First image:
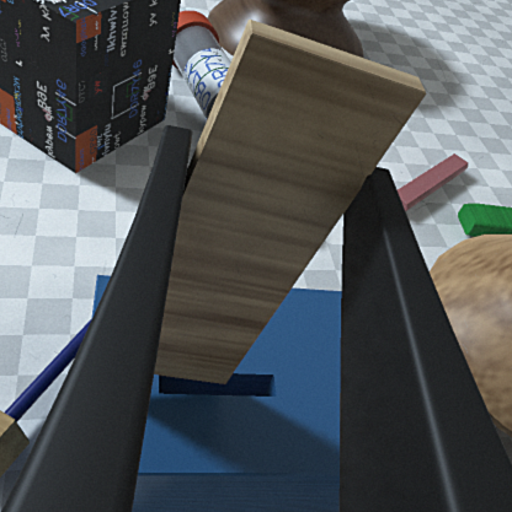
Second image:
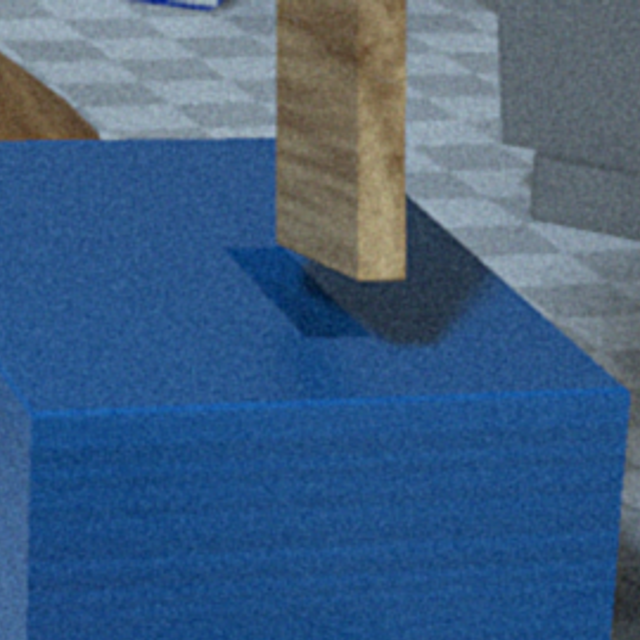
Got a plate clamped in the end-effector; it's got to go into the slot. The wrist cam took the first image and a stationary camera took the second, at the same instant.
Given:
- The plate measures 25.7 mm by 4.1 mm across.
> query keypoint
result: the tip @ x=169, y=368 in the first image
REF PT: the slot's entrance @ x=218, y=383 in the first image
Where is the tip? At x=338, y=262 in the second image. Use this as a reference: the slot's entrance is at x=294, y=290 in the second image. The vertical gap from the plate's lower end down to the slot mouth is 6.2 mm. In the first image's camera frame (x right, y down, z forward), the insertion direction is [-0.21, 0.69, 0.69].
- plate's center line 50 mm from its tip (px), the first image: x=254, y=213
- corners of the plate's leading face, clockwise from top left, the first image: x=112, y=352, x=224, y=368, x=225, y=384, x=110, y=368
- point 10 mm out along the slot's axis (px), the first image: x=226, y=360
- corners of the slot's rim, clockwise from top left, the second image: x=222, y=248, x=282, y=246, x=370, y=336, x=306, y=338
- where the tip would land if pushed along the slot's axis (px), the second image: x=334, y=330
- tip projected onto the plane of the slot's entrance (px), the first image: x=166, y=383
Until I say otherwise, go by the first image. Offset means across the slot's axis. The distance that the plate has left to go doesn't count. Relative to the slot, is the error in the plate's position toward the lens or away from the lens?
Toward the lens
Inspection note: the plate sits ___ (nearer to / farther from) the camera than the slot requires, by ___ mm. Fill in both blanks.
Nearer to, 3.3 mm
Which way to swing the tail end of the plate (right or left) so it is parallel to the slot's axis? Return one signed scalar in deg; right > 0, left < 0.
-9
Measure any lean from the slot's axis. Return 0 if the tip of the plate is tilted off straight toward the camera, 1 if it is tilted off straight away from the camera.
0
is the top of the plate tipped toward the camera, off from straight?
no
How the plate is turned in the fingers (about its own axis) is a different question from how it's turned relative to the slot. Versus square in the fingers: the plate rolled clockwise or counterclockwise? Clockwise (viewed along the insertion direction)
counterclockwise
